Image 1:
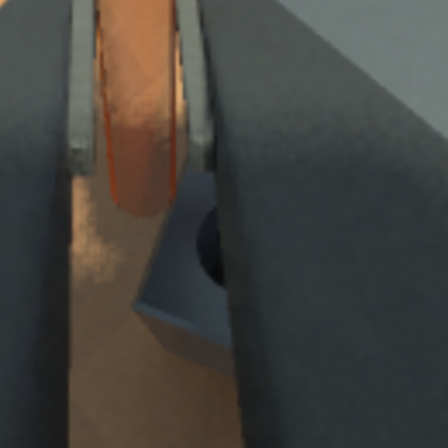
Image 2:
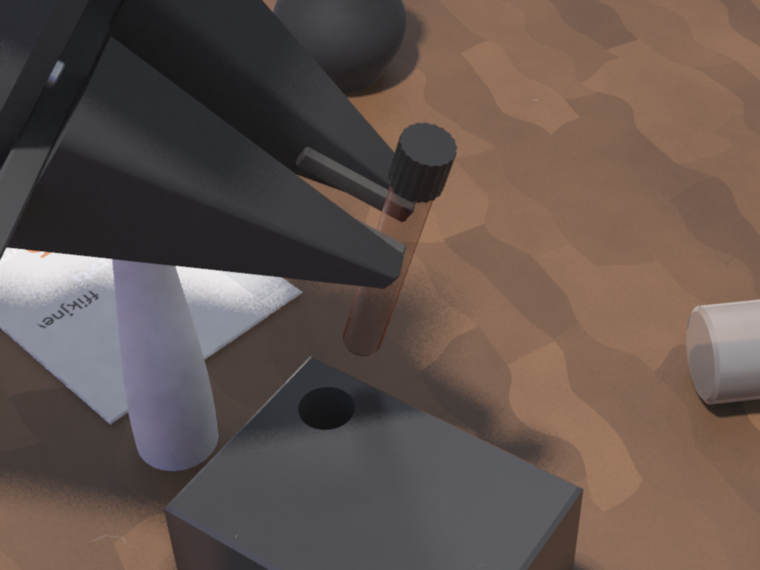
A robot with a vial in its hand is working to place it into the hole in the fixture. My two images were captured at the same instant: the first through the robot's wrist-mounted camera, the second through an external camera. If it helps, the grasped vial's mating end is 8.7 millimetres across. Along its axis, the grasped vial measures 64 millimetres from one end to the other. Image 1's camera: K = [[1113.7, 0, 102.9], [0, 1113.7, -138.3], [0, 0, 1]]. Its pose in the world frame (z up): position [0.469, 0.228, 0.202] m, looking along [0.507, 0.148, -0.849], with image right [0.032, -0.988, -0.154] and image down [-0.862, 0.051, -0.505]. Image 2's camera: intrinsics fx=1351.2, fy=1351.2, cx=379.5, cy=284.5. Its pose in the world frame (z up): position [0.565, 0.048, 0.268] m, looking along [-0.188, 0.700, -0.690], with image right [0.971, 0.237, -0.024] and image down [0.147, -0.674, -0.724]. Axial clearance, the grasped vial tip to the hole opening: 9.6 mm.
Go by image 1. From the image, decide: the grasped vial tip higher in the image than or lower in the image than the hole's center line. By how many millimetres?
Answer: higher, 5.5 mm

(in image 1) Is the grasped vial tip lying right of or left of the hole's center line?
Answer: left

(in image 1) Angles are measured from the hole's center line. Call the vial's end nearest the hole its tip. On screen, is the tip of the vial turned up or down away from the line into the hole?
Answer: down

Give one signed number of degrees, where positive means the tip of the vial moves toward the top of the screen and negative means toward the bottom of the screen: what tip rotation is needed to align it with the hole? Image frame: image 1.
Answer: 15

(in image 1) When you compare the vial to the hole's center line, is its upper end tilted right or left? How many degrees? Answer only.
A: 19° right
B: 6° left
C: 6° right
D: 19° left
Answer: C

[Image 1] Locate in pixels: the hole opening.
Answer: (242, 244)

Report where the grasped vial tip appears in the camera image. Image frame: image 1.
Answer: (143, 189)

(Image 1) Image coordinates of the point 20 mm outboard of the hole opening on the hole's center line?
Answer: (234, 209)

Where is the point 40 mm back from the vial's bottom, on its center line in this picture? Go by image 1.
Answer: (134, 2)

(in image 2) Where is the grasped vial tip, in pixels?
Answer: (361, 341)

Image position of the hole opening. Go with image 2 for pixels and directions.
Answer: (326, 408)

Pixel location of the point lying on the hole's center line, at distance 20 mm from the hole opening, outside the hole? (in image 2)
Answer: (321, 344)

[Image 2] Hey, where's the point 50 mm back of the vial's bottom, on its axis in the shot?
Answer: (411, 194)

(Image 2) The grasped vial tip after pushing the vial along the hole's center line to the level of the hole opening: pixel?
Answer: (362, 371)

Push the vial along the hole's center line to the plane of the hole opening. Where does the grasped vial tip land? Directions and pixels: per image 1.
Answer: (151, 207)

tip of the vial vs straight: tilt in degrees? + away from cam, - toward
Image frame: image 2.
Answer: +10°

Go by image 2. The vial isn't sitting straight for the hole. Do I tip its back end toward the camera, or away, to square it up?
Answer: Away
